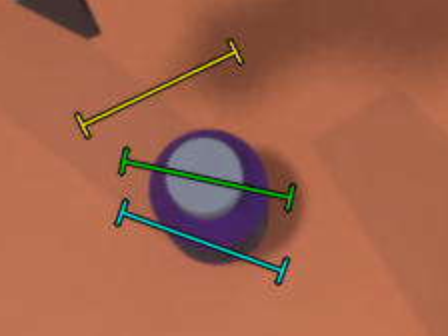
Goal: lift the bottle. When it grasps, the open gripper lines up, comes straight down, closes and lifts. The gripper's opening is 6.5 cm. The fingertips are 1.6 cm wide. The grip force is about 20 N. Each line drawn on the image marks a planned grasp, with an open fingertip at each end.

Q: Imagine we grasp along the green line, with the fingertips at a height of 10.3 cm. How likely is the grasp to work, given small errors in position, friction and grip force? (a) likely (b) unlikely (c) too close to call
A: a
